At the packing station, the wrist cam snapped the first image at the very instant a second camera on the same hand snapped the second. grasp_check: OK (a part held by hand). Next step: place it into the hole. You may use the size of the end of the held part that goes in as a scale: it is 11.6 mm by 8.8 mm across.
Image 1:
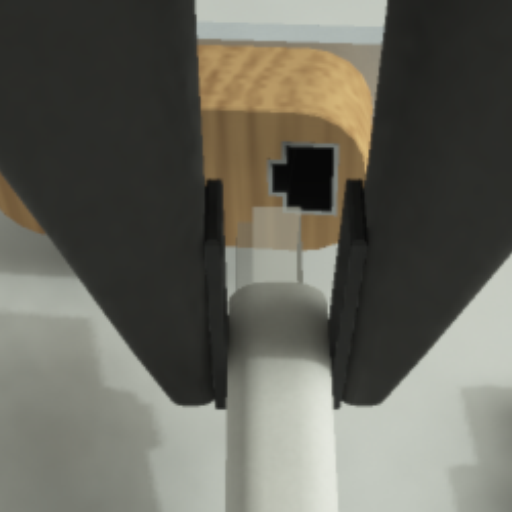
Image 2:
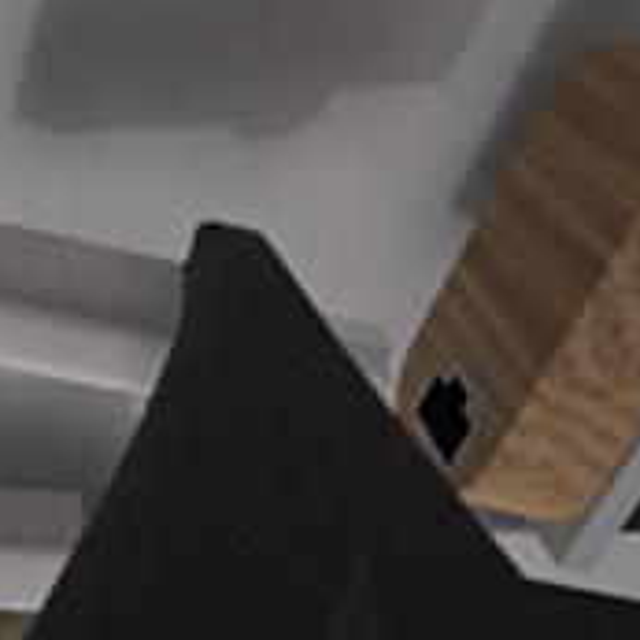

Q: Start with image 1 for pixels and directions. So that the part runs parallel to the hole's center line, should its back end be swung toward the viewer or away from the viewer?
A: Toward
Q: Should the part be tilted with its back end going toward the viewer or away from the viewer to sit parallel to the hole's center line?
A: Toward
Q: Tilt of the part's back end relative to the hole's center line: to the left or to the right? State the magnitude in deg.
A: Right, 8.0 degrees
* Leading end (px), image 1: [275, 232]
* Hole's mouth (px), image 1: [309, 179]
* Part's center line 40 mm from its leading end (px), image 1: [280, 487]
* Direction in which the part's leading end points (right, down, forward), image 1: [0.00, -0.85, 0.52]
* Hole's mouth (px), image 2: [443, 418]
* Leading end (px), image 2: [375, 373]
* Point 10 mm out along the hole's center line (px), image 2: [377, 402]
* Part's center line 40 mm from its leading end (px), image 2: [67, 305]
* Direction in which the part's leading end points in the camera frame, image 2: [0.97, 0.23, 0.11]
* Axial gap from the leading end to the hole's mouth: 12 mm
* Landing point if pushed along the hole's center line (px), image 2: [455, 393]
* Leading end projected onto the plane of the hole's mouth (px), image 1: [284, 179]
